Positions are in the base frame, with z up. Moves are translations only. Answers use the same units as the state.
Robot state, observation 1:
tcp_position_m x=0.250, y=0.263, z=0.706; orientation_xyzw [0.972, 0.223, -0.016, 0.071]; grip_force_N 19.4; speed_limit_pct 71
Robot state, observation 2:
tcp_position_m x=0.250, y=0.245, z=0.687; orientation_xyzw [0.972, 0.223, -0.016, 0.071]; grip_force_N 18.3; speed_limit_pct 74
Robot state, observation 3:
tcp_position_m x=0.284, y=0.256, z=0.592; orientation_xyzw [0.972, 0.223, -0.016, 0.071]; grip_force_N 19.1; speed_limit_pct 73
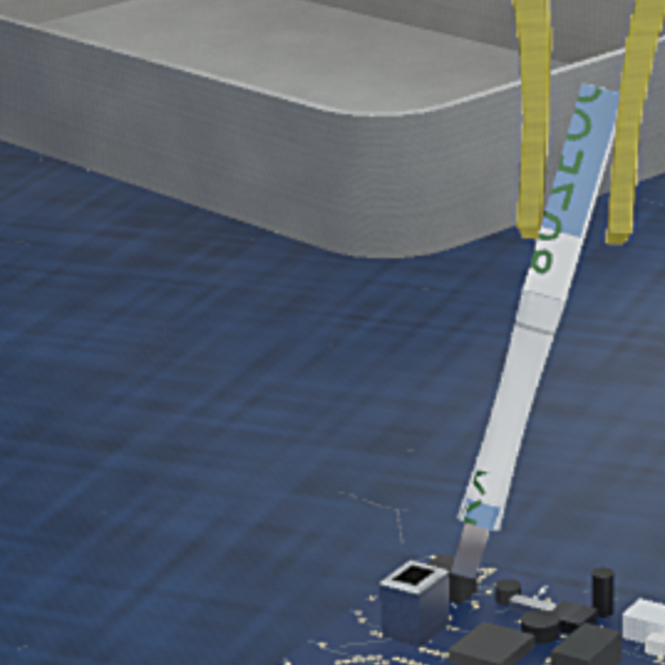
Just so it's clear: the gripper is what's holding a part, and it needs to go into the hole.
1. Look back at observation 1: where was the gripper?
x=0.250, y=0.263, z=0.706
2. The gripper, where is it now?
x=0.284, y=0.256, z=0.592
